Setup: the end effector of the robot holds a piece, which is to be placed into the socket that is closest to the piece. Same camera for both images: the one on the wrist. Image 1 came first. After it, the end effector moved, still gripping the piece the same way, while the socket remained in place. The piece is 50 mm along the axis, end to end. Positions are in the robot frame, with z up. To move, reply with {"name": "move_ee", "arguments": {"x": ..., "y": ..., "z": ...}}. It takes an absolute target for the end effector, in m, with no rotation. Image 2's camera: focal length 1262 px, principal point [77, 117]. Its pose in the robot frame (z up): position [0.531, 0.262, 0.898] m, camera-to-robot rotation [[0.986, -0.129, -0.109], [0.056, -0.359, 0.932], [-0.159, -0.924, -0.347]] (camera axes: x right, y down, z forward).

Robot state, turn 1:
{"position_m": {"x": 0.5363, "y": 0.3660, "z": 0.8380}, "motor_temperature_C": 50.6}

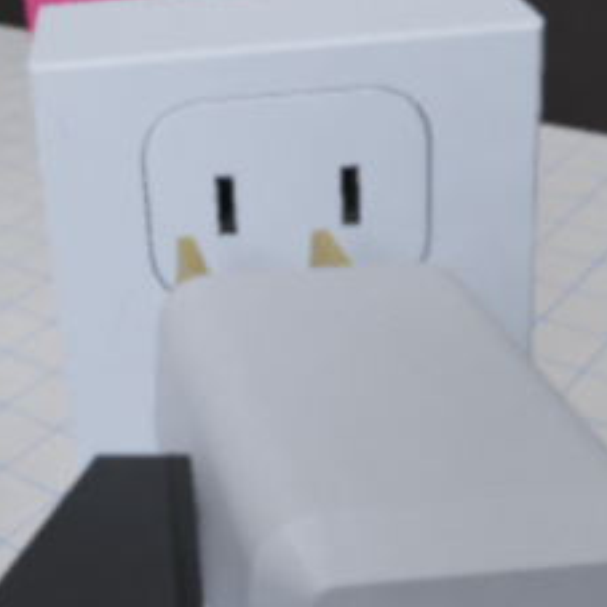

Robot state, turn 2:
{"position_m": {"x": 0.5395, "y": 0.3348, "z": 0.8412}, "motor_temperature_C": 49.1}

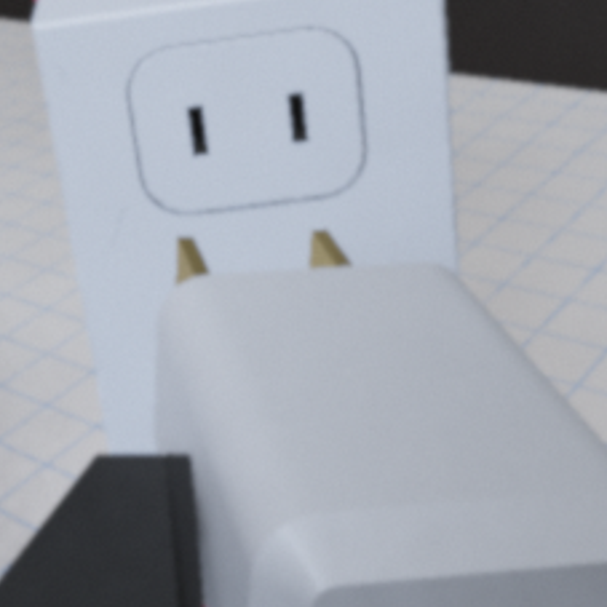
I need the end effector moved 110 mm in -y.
{"name": "move_ee", "arguments": {"x": 0.5395, "y": 0.2248, "z": 0.8412}}
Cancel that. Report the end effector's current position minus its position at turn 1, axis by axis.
{"x": 0.0032, "y": -0.0312, "z": 0.0032}
